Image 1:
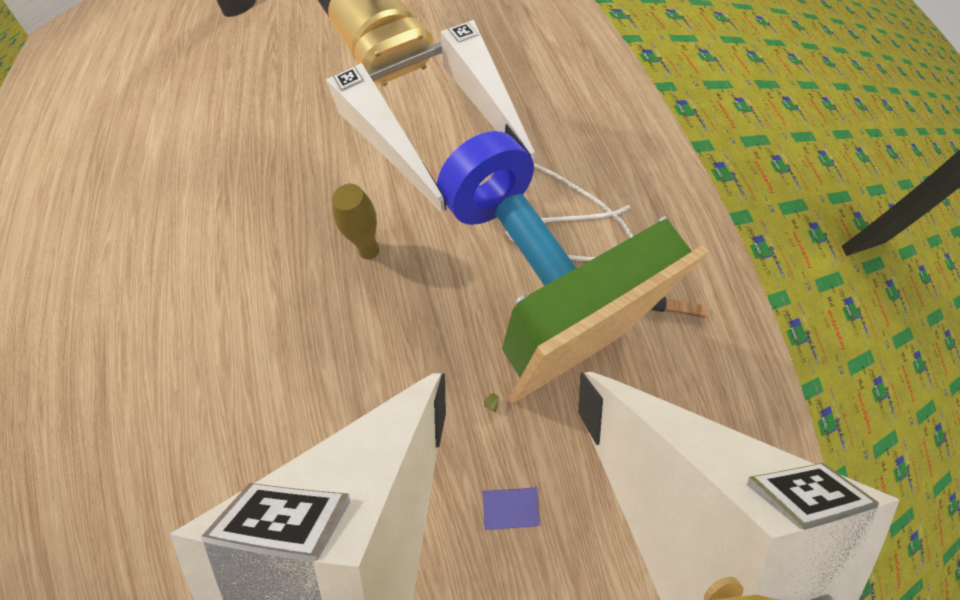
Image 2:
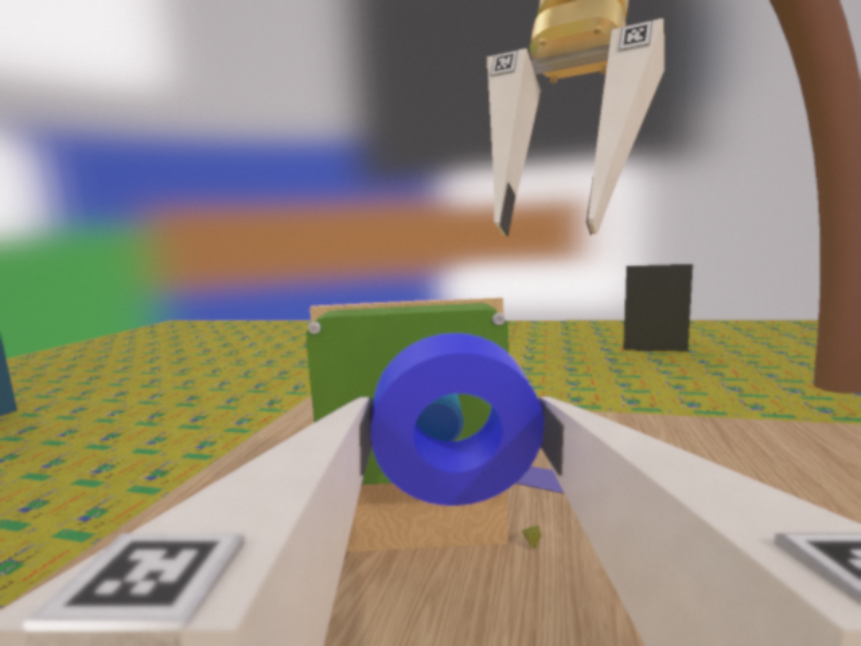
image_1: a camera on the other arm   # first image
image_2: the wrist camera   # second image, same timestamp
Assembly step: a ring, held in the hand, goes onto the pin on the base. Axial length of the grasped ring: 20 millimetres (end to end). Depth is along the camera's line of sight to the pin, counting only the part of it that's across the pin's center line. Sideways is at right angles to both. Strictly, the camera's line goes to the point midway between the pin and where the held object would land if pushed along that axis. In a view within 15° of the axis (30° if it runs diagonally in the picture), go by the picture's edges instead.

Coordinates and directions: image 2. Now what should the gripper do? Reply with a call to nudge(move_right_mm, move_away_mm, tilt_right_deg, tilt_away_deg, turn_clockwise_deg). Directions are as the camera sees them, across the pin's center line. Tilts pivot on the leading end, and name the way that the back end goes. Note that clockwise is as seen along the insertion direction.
nudge(-6.8, 9.7, -1, -8, 0)
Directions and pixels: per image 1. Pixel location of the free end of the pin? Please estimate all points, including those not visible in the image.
[508, 203]
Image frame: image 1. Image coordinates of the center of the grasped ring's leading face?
[495, 189]
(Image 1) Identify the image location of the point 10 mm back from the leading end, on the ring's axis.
[486, 179]
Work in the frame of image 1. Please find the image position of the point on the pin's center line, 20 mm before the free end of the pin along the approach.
[492, 181]
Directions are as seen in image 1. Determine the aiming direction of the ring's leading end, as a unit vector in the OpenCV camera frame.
[0.53, 0.74, -0.41]
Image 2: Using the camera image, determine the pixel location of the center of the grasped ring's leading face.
[451, 406]
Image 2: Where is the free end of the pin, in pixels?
[437, 424]
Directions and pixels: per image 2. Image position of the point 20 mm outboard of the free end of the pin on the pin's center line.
[439, 446]
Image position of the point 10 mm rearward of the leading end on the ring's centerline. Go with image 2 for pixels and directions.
[454, 419]
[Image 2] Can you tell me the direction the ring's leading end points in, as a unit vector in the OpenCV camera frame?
[-0.05, -0.31, 0.95]
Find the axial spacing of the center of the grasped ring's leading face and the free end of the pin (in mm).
7.9
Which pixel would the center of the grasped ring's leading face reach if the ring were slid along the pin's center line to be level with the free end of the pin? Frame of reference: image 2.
[450, 399]
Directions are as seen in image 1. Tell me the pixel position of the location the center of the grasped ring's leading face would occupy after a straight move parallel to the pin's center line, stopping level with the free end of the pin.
[501, 198]
